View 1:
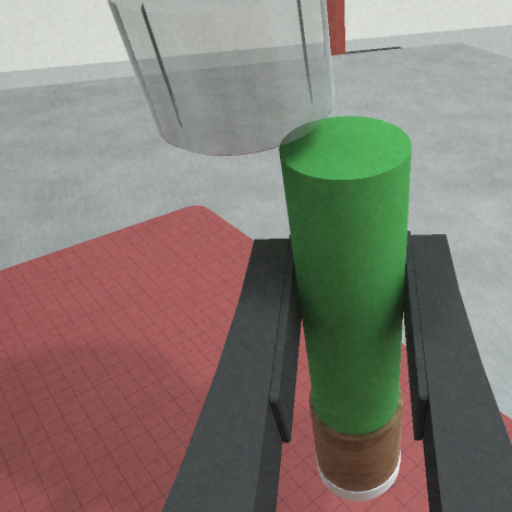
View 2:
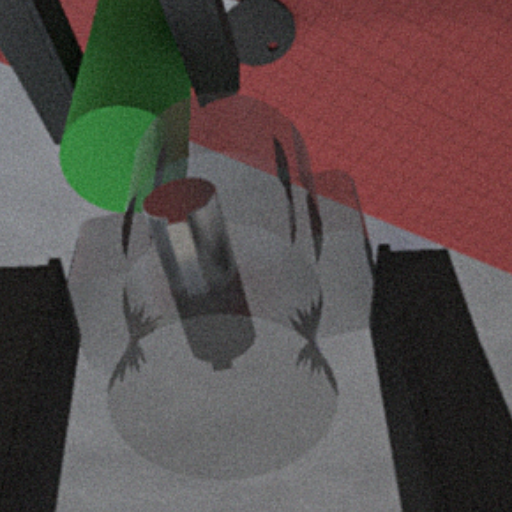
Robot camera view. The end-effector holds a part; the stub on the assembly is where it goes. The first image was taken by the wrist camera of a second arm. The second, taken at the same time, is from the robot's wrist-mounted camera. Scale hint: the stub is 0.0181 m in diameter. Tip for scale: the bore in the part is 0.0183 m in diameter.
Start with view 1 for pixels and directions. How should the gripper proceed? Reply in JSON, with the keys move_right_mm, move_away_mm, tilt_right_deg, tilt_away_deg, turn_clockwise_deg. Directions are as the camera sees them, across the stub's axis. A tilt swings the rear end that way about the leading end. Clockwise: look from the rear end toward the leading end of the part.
{"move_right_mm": 12.9, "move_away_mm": -5.3, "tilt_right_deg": 2, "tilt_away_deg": 5, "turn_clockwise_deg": 0}
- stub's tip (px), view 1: (345, 144)
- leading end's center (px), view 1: (245, 105)
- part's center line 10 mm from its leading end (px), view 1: (229, 31)
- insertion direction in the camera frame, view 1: [0.03, 0.76, 0.65]
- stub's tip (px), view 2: (124, 162)
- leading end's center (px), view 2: (222, 174)
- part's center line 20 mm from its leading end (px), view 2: (222, 257)
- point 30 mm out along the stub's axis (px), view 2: (102, 309)
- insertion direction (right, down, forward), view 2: [-0.04, -0.67, 0.74]
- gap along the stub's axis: 0.0044 m
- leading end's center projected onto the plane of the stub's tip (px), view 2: (222, 156)
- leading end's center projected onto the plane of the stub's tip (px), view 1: (250, 135)
